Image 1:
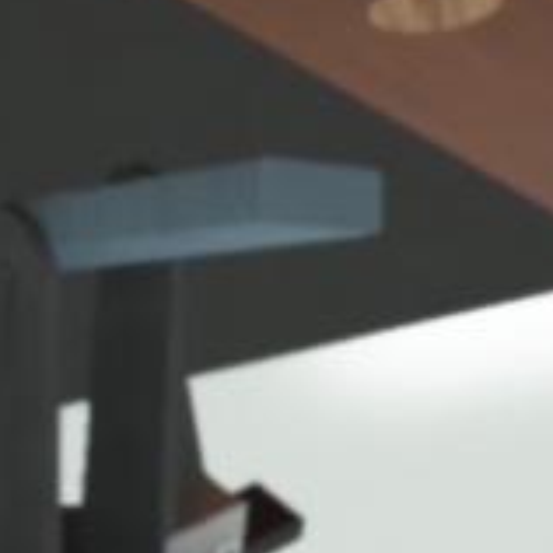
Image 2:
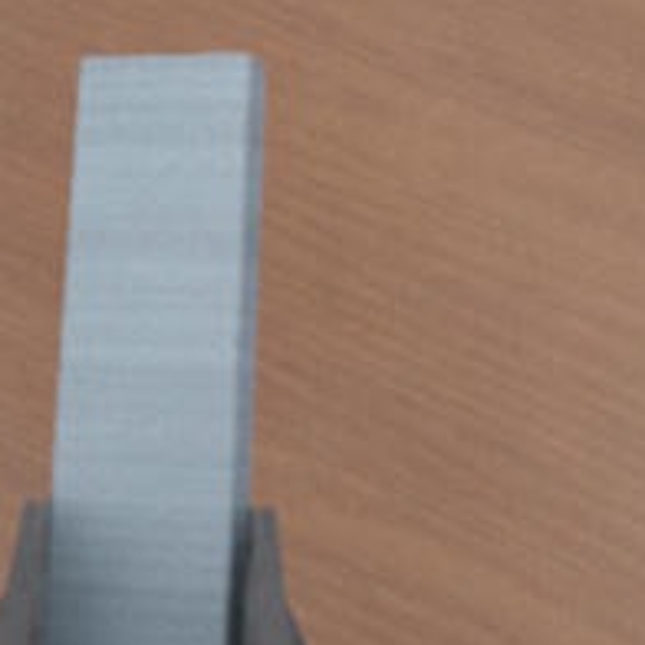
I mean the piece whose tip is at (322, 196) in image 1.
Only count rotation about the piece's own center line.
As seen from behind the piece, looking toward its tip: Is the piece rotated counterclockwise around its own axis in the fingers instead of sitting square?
yes
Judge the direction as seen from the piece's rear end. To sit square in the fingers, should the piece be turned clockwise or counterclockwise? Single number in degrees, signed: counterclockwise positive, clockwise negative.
-19
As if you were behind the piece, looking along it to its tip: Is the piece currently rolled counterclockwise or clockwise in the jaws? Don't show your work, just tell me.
counterclockwise
